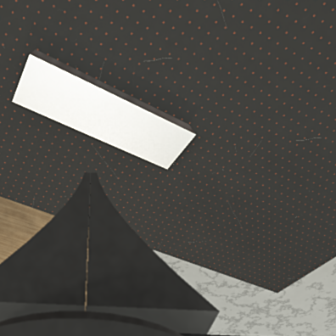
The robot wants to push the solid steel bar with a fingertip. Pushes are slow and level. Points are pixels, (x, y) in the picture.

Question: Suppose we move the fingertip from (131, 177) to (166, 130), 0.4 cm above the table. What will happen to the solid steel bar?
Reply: It slides, and turns counterclockwise by about 20° (seen from above).
